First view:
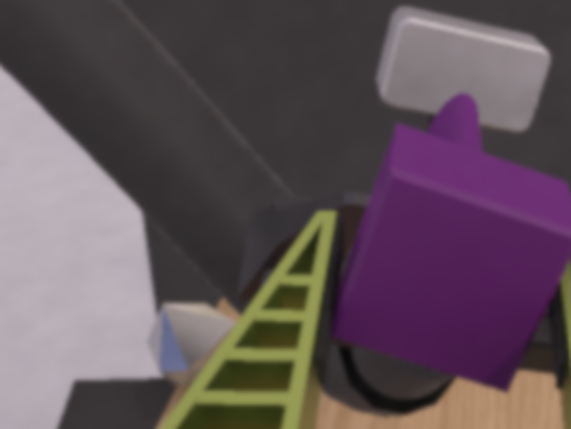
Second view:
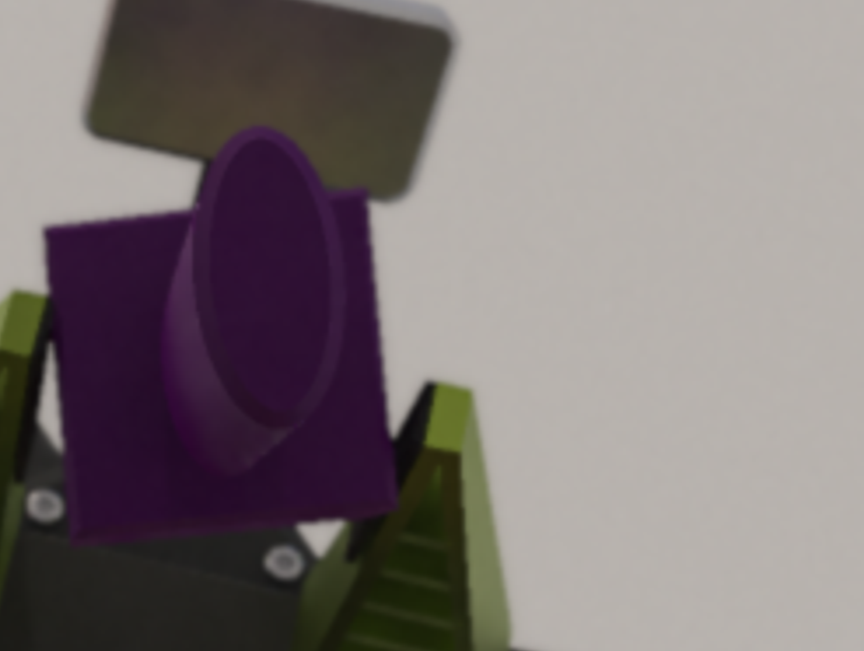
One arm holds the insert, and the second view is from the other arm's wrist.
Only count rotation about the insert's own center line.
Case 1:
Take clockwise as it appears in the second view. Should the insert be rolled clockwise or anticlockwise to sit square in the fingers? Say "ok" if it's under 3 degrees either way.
Clockwise

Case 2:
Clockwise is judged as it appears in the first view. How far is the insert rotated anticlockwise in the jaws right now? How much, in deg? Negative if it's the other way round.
-19

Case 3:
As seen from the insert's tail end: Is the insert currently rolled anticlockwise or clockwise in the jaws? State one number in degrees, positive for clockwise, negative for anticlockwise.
19

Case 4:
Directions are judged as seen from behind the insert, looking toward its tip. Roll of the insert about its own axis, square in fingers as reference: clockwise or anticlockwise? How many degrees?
Clockwise, 19 degrees
